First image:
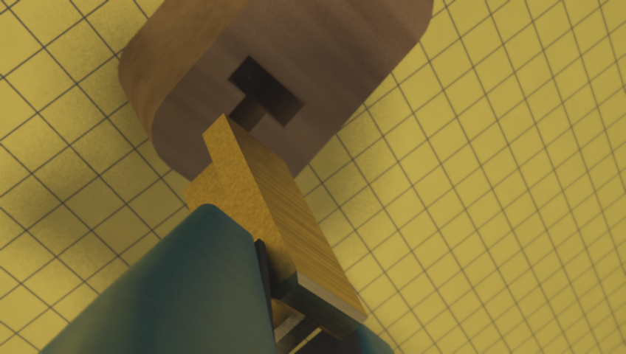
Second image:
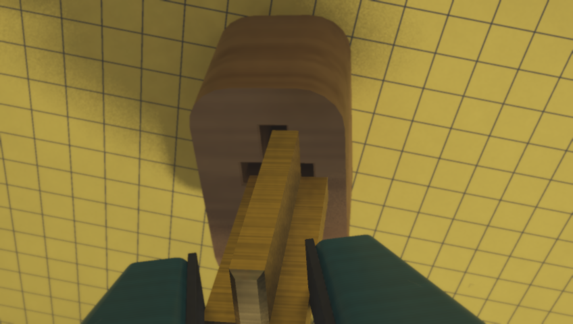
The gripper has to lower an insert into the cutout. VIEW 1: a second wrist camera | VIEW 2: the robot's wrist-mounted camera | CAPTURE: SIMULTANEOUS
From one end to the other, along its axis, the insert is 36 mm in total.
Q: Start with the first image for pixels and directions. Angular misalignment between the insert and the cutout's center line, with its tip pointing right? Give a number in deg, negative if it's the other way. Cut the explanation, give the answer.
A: 5

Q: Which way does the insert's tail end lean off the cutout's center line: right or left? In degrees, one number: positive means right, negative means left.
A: -5

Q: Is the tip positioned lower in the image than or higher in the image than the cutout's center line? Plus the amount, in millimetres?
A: lower, 2.2 mm

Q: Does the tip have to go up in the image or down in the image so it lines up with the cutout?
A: up

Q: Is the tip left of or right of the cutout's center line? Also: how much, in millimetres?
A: left, 8.5 mm

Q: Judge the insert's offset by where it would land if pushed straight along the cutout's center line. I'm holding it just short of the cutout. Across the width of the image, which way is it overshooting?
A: To the left.

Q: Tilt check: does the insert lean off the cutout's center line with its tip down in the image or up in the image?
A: up

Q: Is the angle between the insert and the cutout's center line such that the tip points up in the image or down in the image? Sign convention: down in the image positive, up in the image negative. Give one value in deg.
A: -5
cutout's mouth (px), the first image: (250, 113)
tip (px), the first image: (222, 165)
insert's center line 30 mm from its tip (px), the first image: (278, 300)
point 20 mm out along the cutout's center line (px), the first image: (296, 166)
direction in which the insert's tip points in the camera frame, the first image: [-0.32, -0.55, 0.77]
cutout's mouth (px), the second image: (275, 156)
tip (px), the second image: (288, 162)
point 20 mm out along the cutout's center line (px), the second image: (260, 230)
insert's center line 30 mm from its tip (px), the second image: (258, 281)
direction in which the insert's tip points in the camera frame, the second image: [0.13, -0.52, 0.85]
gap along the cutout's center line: 11.4 mm
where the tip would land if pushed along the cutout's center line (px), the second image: (295, 123)
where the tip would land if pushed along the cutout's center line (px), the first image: (201, 134)

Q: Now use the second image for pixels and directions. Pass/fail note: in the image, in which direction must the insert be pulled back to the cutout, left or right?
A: Left

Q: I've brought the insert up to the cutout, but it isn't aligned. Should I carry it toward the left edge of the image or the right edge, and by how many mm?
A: The left edge, 2.4 mm
